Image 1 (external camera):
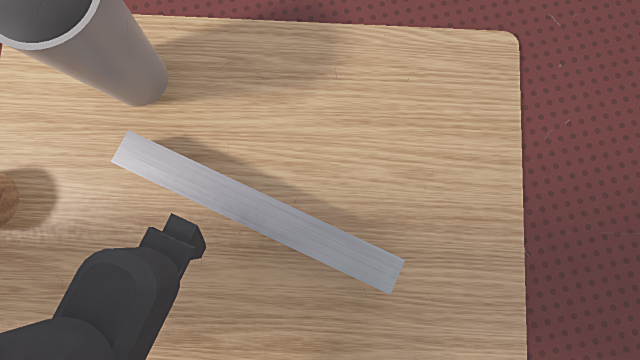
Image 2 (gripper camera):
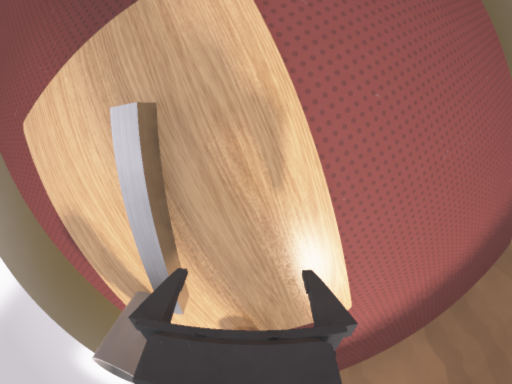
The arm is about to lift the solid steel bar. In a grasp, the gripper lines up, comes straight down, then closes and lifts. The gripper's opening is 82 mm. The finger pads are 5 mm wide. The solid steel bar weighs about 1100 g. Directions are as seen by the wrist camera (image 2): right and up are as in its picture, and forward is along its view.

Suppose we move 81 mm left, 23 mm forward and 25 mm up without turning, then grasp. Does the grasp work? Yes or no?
Yes

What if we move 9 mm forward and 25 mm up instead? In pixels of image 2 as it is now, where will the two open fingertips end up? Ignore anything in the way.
(189, 234) and (300, 235)

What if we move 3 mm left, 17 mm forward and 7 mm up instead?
(190, 254) and (293, 256)

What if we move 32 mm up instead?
(185, 228) and (303, 228)

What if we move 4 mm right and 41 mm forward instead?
(206, 254) and (296, 255)

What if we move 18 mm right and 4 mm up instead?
(211, 266) and (326, 264)

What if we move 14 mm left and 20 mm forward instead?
(179, 260) and (279, 263)

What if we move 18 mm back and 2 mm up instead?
(179, 277) and (307, 279)

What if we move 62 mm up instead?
(184, 184) and (304, 184)
